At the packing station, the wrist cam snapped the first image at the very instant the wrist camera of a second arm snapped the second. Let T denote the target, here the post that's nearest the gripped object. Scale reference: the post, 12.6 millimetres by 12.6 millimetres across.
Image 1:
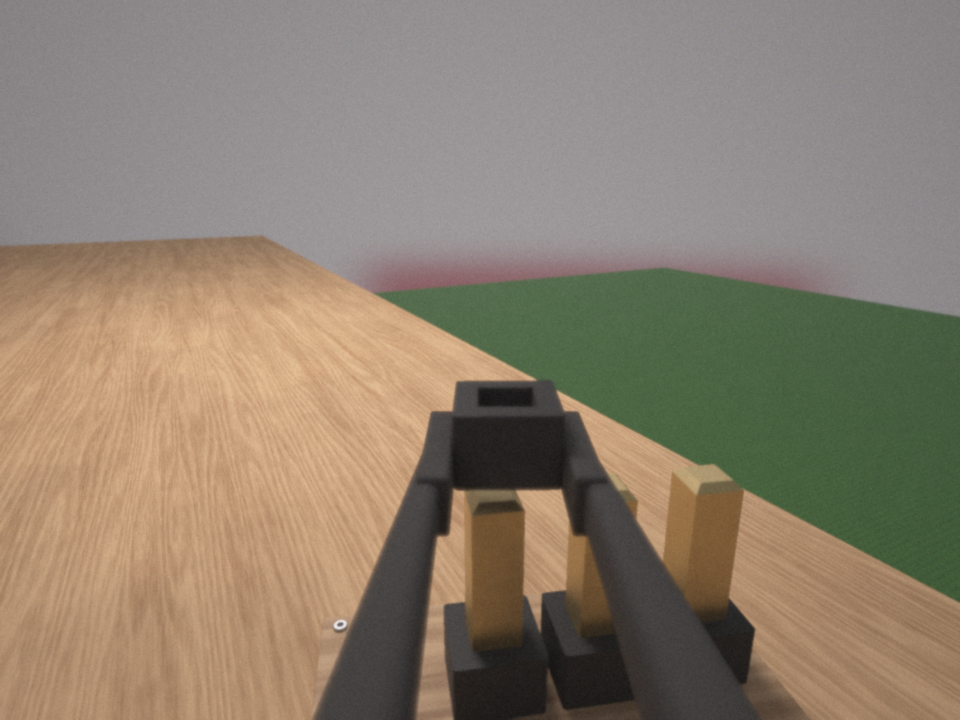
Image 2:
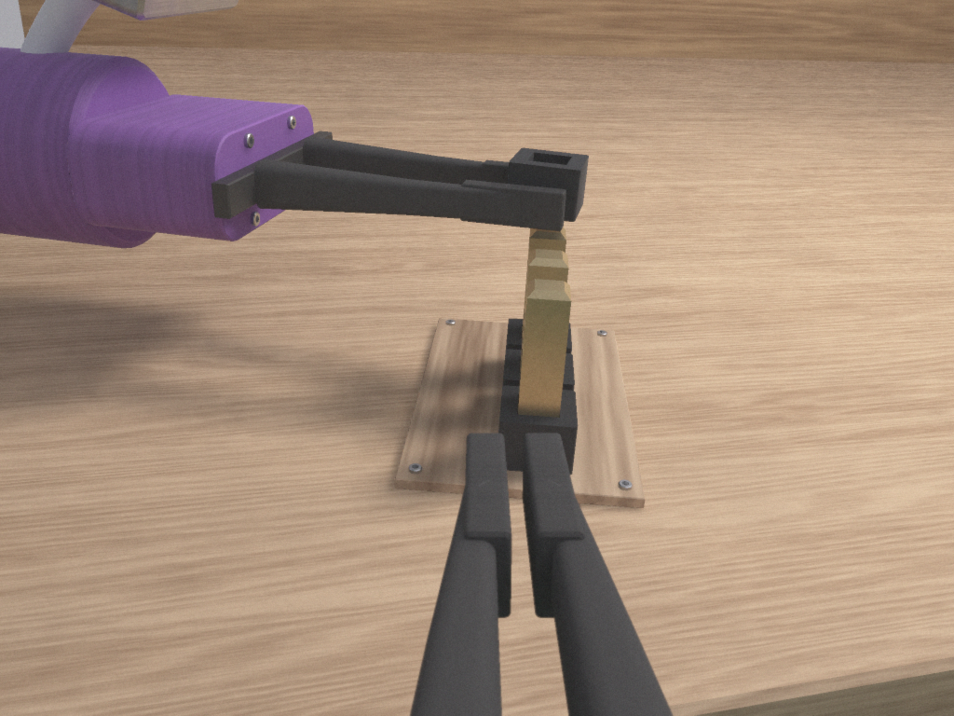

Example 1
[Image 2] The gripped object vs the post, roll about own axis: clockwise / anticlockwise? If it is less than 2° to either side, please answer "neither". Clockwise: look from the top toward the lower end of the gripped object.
clockwise
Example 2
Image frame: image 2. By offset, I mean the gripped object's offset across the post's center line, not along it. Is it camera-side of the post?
Yes.
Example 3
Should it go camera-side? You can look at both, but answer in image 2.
No.
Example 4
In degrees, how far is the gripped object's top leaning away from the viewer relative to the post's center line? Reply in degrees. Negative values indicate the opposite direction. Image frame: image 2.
0
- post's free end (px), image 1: [493, 492]
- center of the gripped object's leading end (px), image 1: [505, 466]
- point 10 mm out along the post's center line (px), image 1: [493, 453]
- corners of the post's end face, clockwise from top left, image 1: [472, 484], [507, 481], [515, 499], [478, 502]
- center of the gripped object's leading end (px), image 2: [545, 208]
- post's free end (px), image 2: [548, 228]
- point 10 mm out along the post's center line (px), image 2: [550, 199]
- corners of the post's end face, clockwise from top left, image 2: [536, 223], [560, 225], [561, 232], [536, 231]
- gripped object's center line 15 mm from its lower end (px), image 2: [549, 164]
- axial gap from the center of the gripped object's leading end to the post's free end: 7.5 mm
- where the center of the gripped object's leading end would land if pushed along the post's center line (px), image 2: [543, 230]
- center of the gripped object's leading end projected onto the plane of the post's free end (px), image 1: [505, 495]
